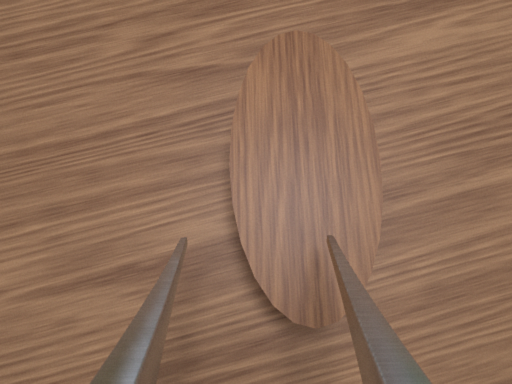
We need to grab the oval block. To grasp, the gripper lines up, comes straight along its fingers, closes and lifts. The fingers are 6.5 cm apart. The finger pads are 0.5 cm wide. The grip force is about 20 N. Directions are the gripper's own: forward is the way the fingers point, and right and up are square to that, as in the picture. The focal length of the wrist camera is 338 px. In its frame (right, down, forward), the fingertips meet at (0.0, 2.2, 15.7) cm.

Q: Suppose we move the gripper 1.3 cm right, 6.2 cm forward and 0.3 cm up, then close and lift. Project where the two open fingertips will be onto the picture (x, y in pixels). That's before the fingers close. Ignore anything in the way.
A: (225, 172) and (330, 171)

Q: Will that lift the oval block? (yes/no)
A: no
